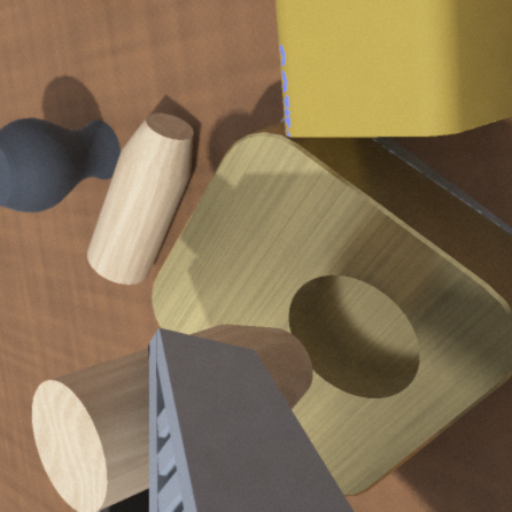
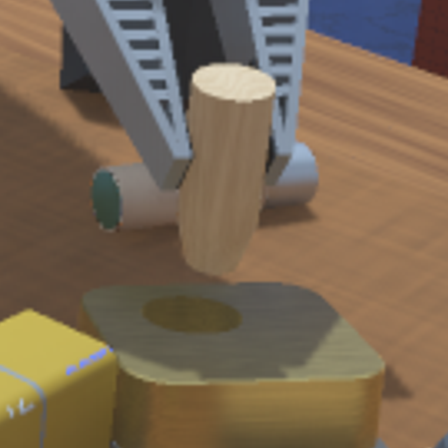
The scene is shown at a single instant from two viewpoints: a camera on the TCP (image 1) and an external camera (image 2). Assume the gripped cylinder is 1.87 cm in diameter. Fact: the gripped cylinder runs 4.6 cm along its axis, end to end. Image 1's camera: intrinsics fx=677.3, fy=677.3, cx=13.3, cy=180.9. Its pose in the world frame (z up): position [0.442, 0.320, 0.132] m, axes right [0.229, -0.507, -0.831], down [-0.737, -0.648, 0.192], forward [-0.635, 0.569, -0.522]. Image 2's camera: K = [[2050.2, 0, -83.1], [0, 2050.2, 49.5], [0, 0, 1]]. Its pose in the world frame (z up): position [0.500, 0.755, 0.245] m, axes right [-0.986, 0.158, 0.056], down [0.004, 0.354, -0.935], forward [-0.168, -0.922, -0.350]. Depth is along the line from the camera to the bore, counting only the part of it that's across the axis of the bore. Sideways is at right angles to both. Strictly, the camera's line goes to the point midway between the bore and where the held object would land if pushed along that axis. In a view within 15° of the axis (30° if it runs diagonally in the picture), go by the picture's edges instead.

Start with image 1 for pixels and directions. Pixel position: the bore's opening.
(349, 336)

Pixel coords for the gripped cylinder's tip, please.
(282, 362)

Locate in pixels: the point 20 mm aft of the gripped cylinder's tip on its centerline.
(200, 393)

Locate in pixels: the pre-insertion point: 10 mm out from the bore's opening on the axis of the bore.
(321, 359)

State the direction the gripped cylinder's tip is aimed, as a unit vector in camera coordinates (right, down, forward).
[0.86, -0.13, 0.49]

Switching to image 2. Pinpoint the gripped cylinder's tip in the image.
(211, 261)

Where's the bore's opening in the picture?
(191, 314)

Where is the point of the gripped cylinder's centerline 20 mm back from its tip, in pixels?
(221, 185)

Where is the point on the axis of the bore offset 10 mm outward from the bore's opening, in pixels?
(194, 274)

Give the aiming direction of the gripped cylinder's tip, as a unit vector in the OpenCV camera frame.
[-0.05, 0.91, 0.42]

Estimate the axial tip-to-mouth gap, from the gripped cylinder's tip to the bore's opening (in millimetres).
14.7 mm

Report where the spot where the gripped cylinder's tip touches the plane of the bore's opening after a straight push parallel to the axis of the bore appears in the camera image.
(207, 320)

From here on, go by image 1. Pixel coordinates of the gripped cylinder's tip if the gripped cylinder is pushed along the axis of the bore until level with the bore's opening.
(324, 329)

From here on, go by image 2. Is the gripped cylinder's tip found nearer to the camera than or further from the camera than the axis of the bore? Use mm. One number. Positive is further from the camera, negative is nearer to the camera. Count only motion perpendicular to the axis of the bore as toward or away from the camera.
-2.8

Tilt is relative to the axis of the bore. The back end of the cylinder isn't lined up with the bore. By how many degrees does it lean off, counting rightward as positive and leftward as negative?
+2°

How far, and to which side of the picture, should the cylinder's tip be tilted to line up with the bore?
2° to the right

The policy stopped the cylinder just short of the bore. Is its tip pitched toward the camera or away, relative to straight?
Its tip is pitched away from the camera.

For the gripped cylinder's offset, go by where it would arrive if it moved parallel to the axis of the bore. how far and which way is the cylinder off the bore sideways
3.6 mm right

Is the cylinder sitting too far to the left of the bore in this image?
No
